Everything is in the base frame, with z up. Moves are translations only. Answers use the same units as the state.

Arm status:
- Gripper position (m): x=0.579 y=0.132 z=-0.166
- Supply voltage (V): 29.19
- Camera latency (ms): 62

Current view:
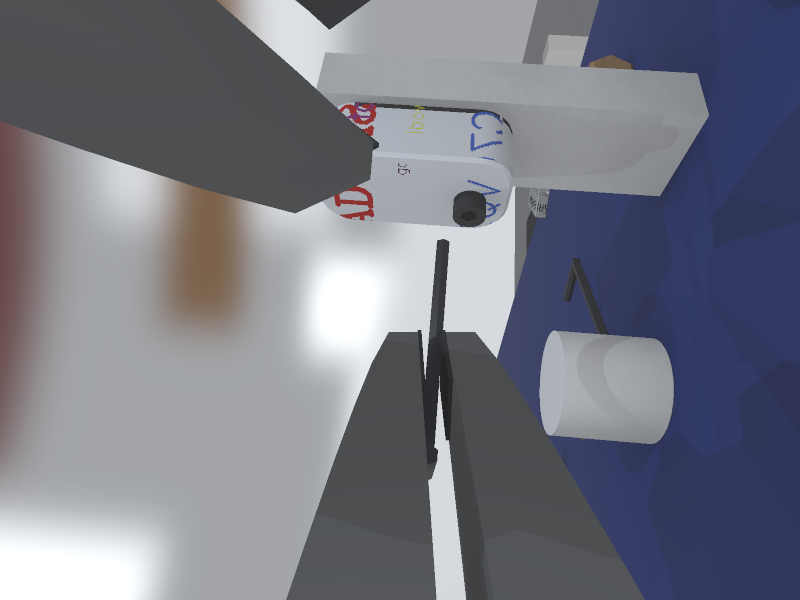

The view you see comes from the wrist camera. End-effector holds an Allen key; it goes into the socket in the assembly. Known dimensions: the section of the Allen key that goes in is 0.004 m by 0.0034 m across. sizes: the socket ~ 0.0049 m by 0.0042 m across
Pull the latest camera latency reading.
62 ms
